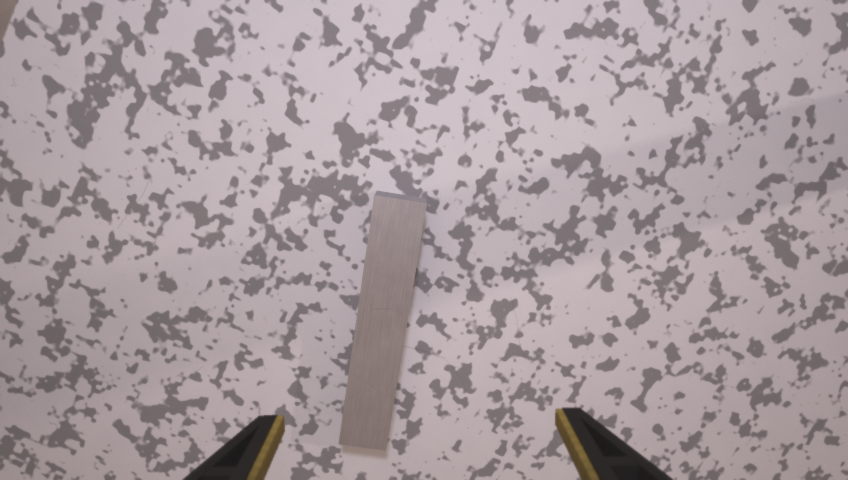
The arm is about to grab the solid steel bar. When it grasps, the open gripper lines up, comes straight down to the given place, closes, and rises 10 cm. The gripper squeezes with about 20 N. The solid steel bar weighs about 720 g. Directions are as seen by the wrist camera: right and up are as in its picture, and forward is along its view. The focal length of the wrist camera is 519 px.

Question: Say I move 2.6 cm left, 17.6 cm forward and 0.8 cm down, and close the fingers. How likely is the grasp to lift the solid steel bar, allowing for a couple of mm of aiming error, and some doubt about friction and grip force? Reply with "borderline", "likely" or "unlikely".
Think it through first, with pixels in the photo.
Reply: Open fingertips: (320, 330) and (434, 328)
Their height above the table: 1.3 cm
Way in: clear.
The fingers overlap it by 0.8 cm from their tips.
Width at the pads: 2.9 cm
Once gripped, the pads press on it about 10° from head-on.
Weight: about 720 g
Center of mass: (381, 323), 0.3 cm horizontally from the middle of where it's gripped
The pads can hold that.
Answer: likely

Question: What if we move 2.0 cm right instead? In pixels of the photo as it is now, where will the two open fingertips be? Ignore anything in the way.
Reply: (365, 422) and (634, 415)

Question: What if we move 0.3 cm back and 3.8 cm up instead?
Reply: (281, 266) and (557, 260)

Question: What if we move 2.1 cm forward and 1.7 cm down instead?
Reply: (304, 457) and (536, 451)

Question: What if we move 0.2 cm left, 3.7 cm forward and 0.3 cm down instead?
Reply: (308, 390) and (517, 385)

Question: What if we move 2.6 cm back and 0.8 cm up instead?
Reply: (249, 426) and (587, 418)

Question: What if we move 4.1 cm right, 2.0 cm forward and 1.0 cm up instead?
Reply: (450, 362) and (682, 357)
